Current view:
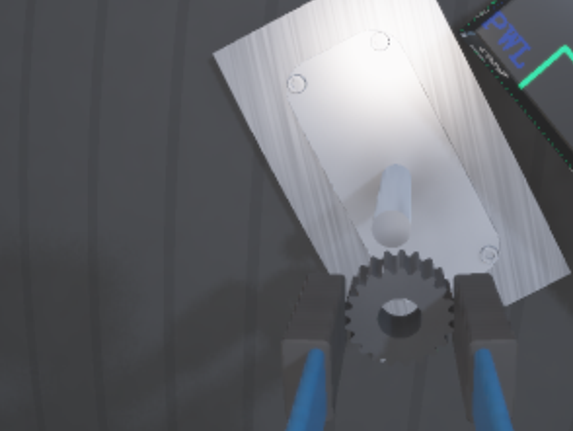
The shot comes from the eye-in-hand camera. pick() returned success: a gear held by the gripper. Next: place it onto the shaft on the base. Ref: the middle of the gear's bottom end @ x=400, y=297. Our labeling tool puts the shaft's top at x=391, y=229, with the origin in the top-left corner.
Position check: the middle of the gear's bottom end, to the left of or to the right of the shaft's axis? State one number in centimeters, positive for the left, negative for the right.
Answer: -0.3

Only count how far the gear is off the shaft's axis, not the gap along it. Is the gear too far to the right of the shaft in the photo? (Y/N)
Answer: Y
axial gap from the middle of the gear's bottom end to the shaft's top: 0.0 cm
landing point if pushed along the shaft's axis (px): x=400, y=296

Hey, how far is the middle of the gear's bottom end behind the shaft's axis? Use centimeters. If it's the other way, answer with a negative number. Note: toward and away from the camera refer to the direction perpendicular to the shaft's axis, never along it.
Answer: 1.8

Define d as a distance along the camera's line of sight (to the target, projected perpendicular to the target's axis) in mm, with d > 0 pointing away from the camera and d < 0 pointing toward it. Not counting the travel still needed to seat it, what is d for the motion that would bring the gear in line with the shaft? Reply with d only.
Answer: -18
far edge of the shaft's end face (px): x=390, y=247
